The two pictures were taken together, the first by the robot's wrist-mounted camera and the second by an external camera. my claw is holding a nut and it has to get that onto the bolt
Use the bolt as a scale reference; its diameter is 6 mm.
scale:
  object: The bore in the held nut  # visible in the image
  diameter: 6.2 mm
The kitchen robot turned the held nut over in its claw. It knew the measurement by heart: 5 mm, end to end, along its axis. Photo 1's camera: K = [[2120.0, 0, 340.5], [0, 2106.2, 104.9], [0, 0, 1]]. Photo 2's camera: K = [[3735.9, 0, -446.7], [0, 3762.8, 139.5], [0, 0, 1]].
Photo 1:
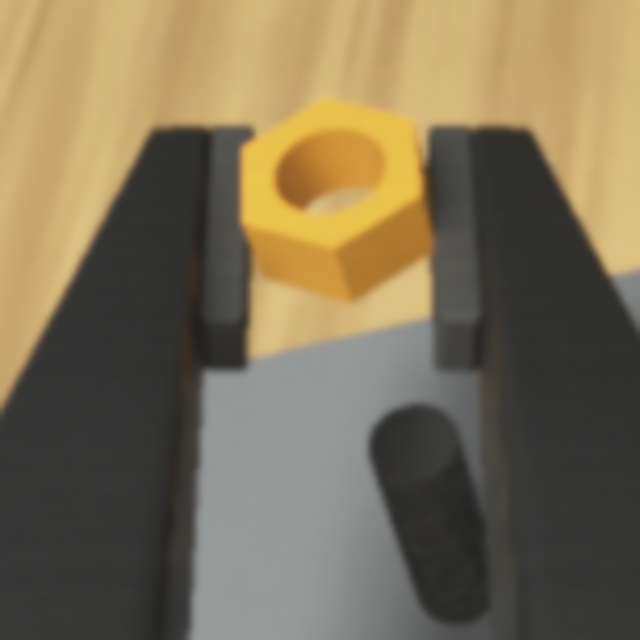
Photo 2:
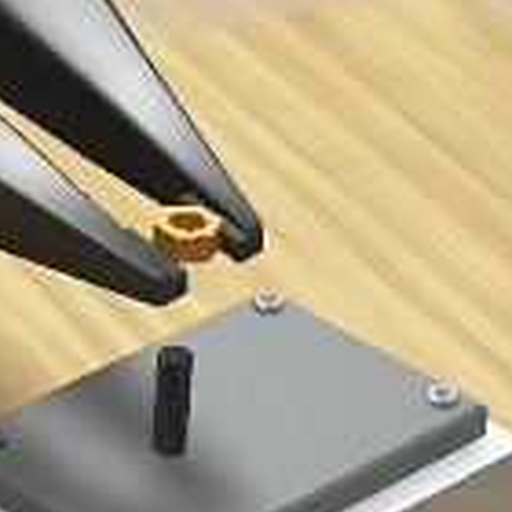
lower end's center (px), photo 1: (347, 230)
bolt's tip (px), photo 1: (412, 440)
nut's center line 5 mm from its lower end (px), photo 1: (330, 171)
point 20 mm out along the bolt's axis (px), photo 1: (348, 237)
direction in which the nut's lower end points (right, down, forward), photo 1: [0.19, 0.68, 0.71]
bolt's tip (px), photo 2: (175, 354)
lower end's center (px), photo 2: (186, 249)
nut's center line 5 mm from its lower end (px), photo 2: (187, 221)
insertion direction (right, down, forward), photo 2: [0.02, 0.88, 0.48]
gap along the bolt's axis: 19.8 mm
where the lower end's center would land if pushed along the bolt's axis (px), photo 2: (178, 355)
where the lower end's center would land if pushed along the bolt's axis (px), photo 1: (410, 431)
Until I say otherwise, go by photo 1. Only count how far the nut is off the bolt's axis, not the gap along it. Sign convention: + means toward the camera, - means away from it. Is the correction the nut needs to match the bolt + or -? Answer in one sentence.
The correction is +.
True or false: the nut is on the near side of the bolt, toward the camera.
False
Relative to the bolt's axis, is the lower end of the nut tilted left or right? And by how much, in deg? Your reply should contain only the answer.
0°
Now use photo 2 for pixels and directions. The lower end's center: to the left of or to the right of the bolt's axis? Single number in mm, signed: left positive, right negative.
-0.5
